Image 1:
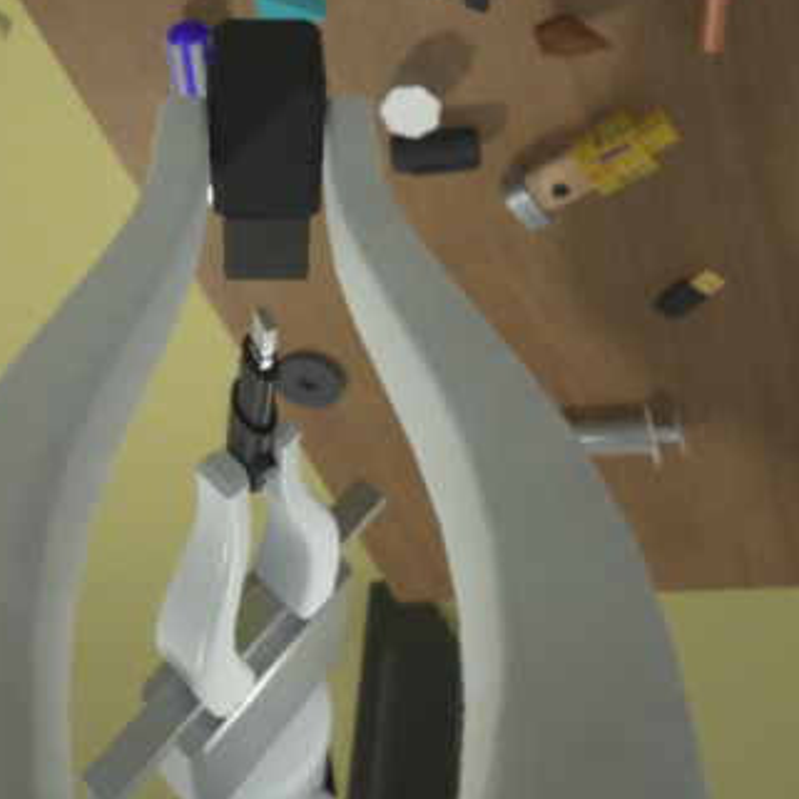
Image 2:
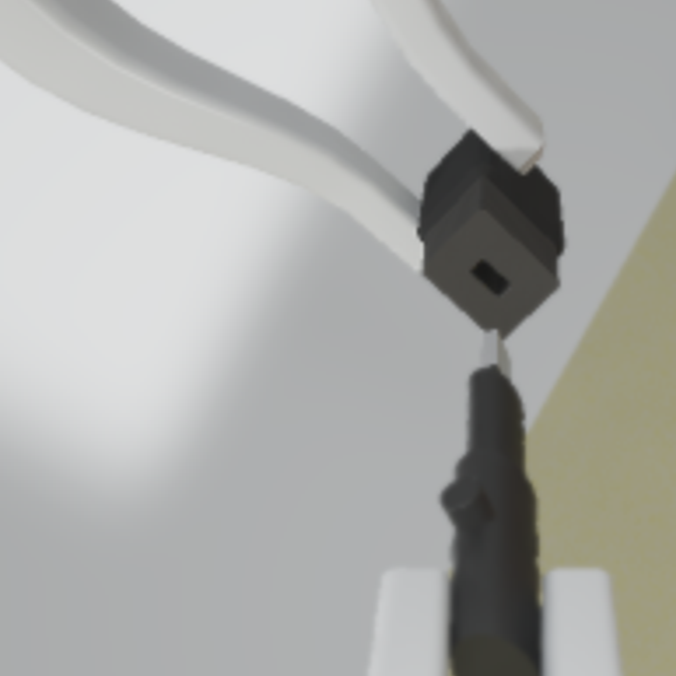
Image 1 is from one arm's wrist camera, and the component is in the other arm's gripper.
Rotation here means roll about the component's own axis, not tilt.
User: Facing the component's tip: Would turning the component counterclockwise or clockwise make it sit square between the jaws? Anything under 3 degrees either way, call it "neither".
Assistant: Counterclockwise
